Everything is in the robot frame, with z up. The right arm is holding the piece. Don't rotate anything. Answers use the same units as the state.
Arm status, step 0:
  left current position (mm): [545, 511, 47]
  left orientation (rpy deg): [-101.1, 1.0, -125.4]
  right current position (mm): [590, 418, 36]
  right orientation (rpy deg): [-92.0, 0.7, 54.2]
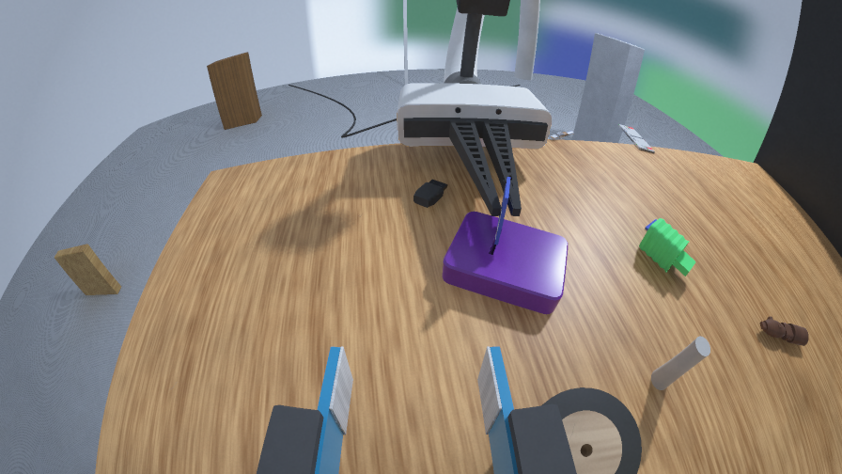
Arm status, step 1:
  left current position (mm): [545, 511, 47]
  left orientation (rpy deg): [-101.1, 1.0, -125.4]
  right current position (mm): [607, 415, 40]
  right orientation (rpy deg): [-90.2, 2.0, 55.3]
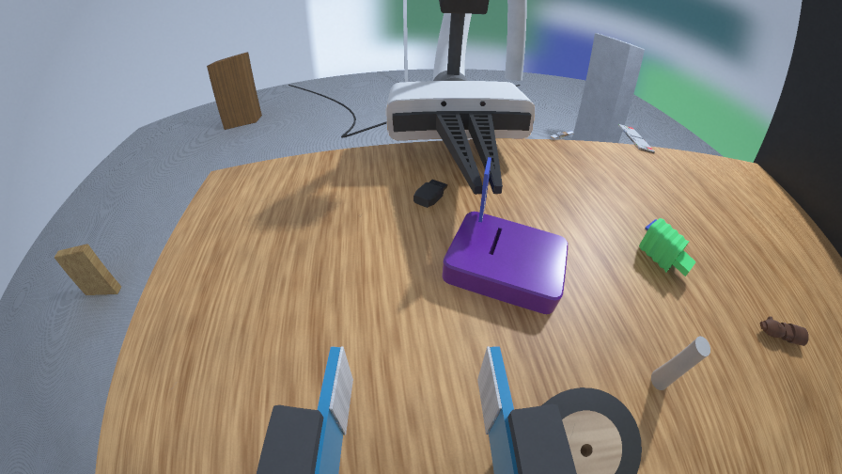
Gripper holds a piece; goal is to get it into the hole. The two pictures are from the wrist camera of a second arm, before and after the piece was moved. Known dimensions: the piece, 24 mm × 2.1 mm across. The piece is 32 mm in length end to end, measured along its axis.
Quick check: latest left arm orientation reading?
[-101.1, 1.0, -125.4]
